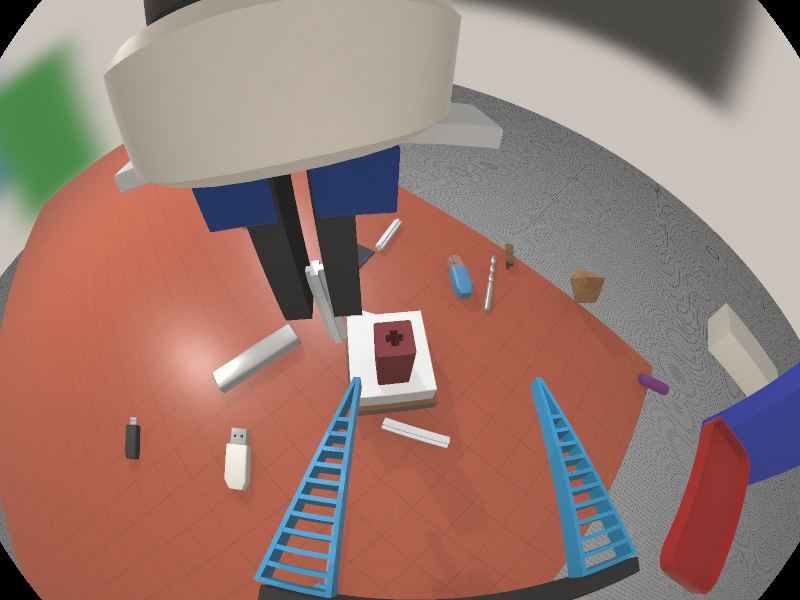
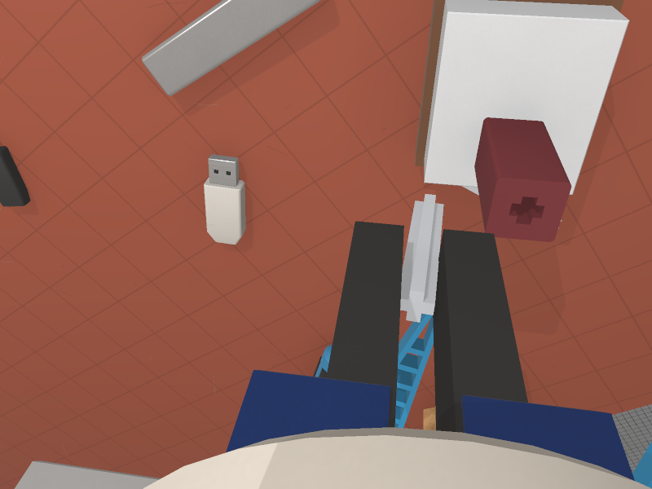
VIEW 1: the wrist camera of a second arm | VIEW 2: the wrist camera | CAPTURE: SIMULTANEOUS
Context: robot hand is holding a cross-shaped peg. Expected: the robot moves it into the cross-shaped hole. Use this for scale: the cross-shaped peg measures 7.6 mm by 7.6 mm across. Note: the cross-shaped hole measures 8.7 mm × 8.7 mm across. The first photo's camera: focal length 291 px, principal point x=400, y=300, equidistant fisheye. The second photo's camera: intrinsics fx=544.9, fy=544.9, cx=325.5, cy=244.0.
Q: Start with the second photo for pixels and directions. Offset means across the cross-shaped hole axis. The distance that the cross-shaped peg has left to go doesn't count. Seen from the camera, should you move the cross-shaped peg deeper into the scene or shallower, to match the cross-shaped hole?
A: Deeper
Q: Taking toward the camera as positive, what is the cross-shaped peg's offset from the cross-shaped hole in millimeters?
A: 8.9 mm
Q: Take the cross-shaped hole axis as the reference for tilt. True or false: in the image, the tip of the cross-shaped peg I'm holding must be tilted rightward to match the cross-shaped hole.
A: False
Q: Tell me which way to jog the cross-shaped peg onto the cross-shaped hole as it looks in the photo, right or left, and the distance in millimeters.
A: Right, 25.1 millimeters
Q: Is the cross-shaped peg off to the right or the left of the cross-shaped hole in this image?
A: The left
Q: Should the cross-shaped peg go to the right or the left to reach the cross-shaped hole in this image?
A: The right
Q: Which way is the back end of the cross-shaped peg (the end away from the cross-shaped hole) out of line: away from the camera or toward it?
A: Toward it
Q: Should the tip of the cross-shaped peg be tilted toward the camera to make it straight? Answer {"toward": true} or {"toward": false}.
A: {"toward": true}
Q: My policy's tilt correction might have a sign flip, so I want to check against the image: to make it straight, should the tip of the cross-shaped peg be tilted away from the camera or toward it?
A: The tip should be tilted toward the camera.
